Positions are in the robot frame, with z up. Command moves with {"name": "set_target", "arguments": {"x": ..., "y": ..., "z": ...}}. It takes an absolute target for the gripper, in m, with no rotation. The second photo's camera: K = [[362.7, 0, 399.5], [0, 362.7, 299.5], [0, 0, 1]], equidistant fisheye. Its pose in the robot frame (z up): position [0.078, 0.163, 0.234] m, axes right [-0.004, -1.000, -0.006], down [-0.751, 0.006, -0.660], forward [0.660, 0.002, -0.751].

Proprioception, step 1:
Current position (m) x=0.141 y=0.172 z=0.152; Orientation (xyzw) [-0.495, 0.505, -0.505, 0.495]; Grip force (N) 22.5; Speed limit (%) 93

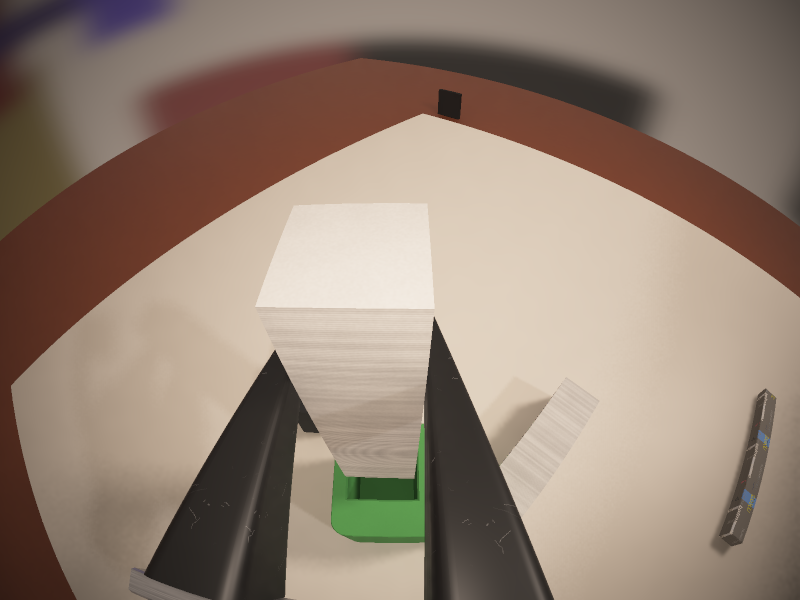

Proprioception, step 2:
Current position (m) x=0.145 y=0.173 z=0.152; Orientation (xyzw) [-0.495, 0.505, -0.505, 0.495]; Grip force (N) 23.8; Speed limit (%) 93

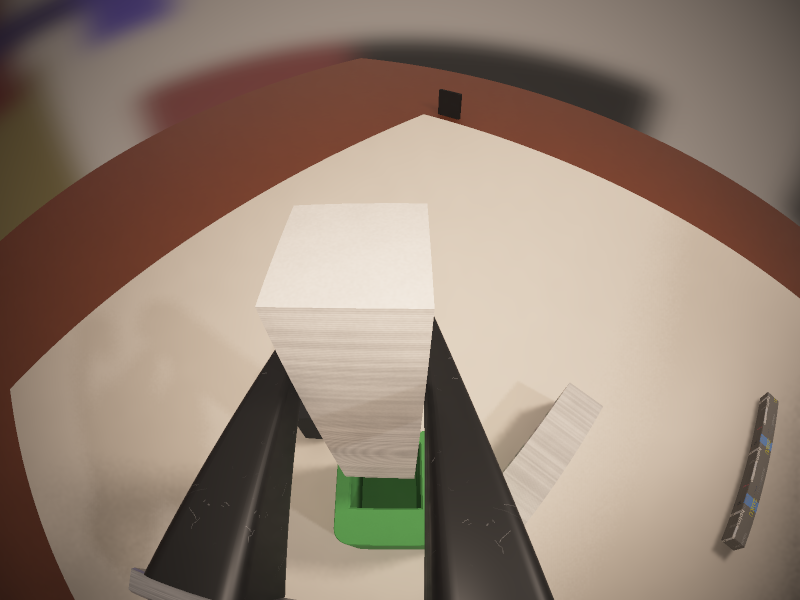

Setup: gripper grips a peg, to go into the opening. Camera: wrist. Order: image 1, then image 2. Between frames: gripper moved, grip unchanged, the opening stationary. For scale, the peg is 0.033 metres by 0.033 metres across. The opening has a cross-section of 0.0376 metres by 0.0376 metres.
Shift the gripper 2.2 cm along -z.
{"name": "set_target", "arguments": {"x": 0.145, "y": 0.173, "z": 0.130}}

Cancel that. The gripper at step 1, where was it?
x=0.141 y=0.172 z=0.152

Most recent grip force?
23.8 N
